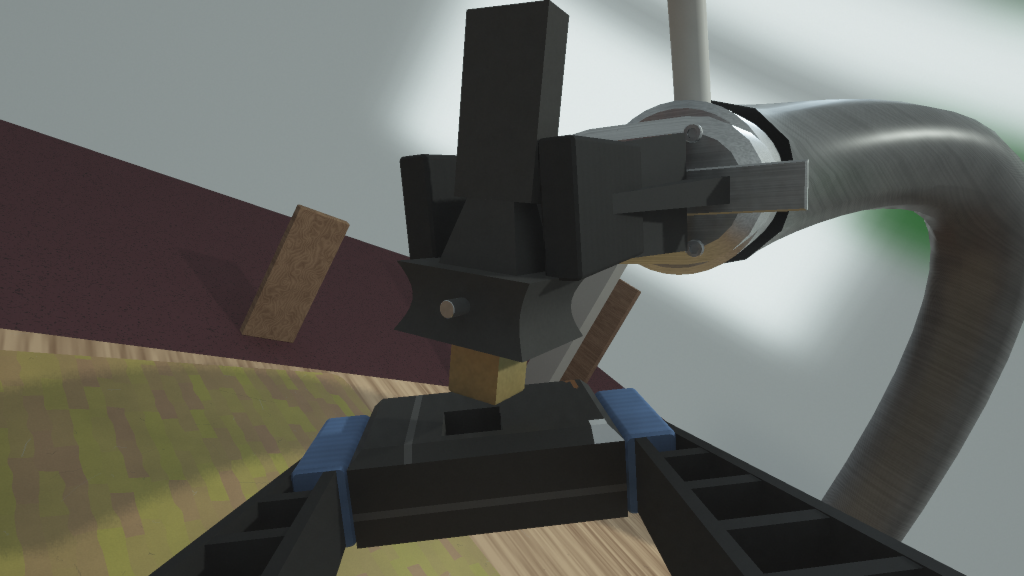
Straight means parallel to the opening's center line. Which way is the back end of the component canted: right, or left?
It's canted right.
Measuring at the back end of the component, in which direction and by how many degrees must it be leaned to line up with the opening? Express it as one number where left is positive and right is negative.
+9°
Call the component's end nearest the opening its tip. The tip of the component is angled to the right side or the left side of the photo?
It is angled to the left side.
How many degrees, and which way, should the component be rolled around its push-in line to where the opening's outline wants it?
35° counterclockwise.
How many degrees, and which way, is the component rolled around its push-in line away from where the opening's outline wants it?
35° clockwise.
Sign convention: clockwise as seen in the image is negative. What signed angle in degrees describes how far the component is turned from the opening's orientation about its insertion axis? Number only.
-35
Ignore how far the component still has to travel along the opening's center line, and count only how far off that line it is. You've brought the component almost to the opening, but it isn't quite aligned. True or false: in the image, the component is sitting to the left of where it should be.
False
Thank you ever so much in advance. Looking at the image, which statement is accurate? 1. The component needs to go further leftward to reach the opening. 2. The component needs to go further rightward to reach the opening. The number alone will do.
1
